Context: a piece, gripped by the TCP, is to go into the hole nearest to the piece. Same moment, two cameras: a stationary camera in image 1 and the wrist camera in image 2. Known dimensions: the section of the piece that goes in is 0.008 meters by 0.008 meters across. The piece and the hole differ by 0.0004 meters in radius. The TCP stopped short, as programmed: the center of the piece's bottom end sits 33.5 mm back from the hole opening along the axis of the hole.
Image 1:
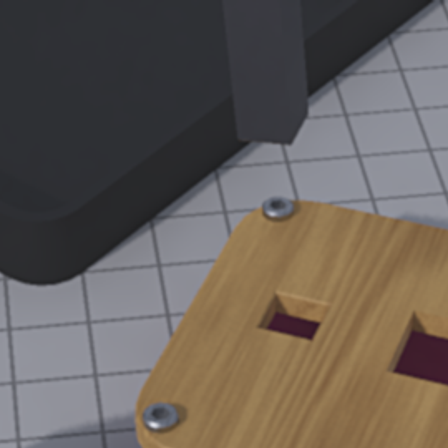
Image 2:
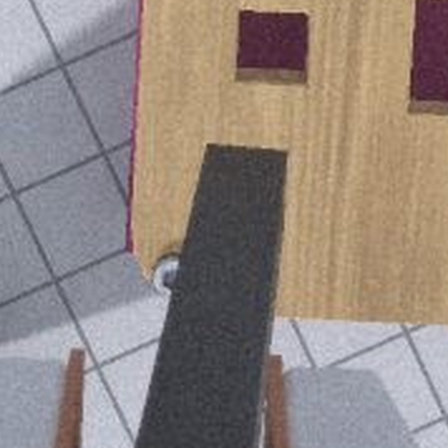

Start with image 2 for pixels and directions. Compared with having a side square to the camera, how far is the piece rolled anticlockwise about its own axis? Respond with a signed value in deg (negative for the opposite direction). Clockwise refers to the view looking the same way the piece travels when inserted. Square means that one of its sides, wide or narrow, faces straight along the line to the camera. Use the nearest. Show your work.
Across its tip, its midline runs from [210, 180] to [281, 186]
Square to the camera, that would run from [211, 176] to [280, 190]
So it's rolled about 7° anticlockwise
Final answer: 7
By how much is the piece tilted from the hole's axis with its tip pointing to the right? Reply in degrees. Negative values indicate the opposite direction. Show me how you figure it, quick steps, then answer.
Tip at [245, 183]
30 mm back along its center line: [213, 375]
If it were straight, that would be at [254, 375]
The difference has a component of 41.1 px to the left
At about 12.76 px/mm, that's 41.1 / 12.76 = 3.2 mm
Its back end leans asin(3.2 / 30) = 6° that way, so its tip points to the right
Final answer: 6
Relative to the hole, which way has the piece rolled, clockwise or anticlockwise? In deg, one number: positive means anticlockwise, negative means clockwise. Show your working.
Across its tip, its midline runs from [210, 180] to [281, 186]
Matched to the hole, that would run from [210, 179] to [281, 186]
So it's rolled about 1° anticlockwise
Final answer: 1
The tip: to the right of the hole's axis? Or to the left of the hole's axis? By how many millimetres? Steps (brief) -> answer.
Tip at [245, 183], hole at [273, 47]
Gap along the axis ≈ 33.5 mm
Pushed straight in, it lands at [240, 46]
Its miss has a component of 33.4 px to the left
Scale that way ≈ 8.14 px/mm
Offset = 33.4 / 8.14 = 4.1 mm
Final answer: left, 4.1 mm
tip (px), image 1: [273, 129]
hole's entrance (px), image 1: [294, 315]
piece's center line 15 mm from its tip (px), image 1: [265, 36]
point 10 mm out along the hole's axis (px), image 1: [296, 265]
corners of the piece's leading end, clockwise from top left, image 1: [258, 113], [304, 118], [289, 145], [242, 140]
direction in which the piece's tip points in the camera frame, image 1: [0.13, 0.71, 0.69]
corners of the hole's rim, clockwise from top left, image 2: [239, 10], [311, 14], [307, 84], [235, 80]
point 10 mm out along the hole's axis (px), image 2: [277, 82]
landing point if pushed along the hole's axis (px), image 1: [268, 309]
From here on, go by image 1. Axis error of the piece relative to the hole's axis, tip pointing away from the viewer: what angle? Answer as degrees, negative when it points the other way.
-1
